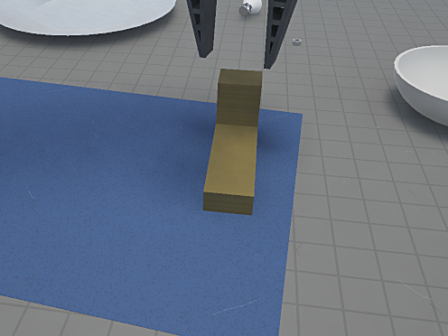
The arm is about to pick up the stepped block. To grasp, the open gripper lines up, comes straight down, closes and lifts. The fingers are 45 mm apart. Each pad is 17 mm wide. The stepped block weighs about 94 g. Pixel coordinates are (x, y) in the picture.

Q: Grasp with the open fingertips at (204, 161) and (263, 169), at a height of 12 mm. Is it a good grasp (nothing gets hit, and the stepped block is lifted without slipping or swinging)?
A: Yes.
